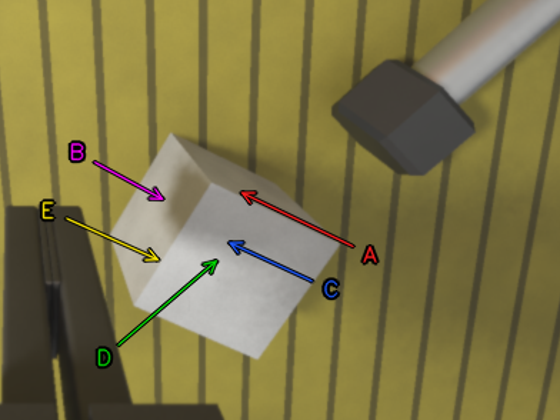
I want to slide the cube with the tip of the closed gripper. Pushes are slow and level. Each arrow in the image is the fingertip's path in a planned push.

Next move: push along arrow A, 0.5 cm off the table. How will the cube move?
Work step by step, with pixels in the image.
The push goes from (353, 246) to (242, 193).
In the image, it goes mostly left.
The center of mass is at (211, 238). Projected to the push's height, it's at (194, 213).
The push's line passes above the center of mass.
Pushing left, above the center of mass, turns it counterclockwise.
Answer: It slides, and turns counterclockwise by about 30° (seen from above).
